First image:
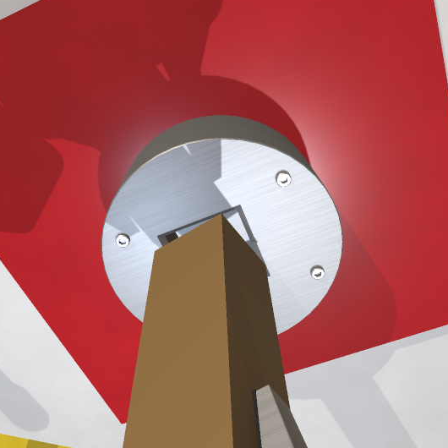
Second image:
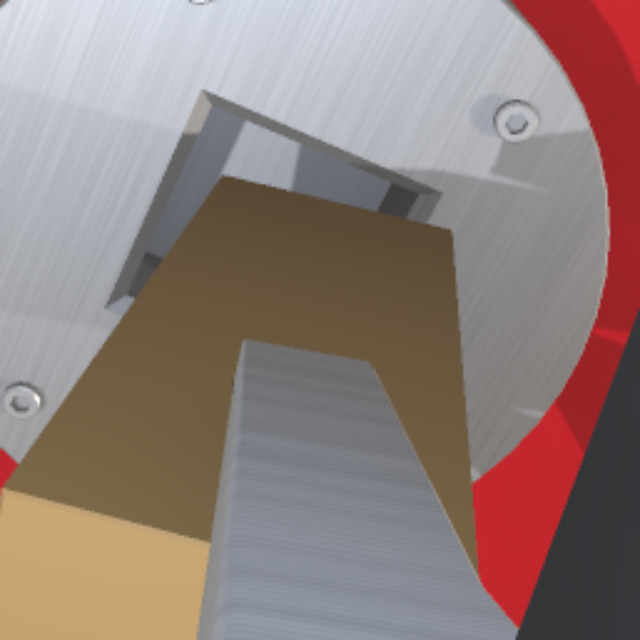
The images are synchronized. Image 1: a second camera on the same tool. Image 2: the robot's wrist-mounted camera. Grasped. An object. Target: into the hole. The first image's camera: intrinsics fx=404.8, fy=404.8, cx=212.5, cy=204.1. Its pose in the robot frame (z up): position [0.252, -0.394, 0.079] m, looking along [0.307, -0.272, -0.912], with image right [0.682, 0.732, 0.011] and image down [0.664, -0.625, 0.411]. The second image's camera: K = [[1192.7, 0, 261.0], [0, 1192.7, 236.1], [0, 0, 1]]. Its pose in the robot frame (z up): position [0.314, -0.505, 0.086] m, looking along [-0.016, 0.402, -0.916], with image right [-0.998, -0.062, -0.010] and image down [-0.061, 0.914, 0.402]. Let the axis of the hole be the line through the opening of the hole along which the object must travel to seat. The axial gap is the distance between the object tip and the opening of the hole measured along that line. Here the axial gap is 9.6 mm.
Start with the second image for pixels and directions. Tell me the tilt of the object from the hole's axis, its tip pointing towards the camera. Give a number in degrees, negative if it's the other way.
-8
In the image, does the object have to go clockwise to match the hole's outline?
Yes.
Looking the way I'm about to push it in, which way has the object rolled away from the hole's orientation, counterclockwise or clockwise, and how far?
Counterclockwise, 12°.
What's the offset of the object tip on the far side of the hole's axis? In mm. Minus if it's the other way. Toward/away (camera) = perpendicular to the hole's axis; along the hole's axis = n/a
3
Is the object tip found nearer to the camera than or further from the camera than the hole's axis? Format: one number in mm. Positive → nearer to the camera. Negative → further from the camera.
-3
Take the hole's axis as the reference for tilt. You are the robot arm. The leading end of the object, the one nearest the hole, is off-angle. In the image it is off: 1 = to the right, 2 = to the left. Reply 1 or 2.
1
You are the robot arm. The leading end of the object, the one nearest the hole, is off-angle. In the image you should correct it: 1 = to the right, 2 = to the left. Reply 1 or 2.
2
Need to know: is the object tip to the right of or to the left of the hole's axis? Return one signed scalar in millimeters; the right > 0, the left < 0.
5
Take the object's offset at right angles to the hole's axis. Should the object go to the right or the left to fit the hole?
It should go to the left.
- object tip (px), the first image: x=210, y=257
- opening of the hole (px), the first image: x=215, y=256
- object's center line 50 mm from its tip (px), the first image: x=212, y=403
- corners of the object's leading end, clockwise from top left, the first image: x=154, y=250, x=221, y=212, x=265, y=264, x=201, y=296
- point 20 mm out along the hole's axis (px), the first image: x=216, y=289
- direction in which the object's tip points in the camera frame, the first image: [-0.01, -0.56, 0.83]
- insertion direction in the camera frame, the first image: [-0.01, -0.41, 0.91]
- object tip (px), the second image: x=311, y=308
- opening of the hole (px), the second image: x=269, y=252
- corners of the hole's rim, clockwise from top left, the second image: x=210, y=110, x=420, y=200, x=323, y=380, x=124, y=302
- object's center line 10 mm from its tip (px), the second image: x=302, y=340
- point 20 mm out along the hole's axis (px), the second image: x=269, y=330
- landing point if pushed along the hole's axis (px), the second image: x=308, y=273
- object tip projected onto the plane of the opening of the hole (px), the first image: x=210, y=243
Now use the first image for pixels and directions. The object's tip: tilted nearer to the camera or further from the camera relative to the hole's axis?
nearer
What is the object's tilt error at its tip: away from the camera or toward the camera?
The tip is off by 10° toward the camera.
